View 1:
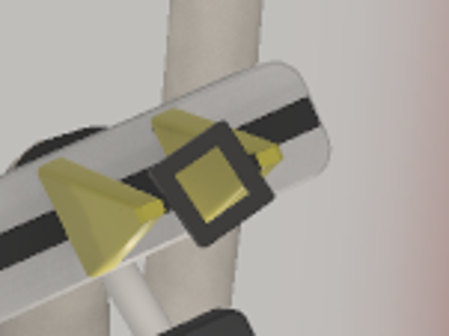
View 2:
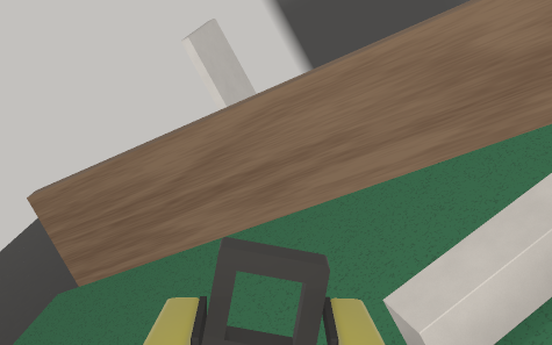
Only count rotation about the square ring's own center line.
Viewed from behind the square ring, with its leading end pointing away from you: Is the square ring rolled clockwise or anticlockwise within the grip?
Clockwise

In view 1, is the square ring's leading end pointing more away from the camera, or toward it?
Toward

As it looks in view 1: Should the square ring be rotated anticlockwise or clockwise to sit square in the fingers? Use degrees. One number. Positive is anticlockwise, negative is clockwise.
-10
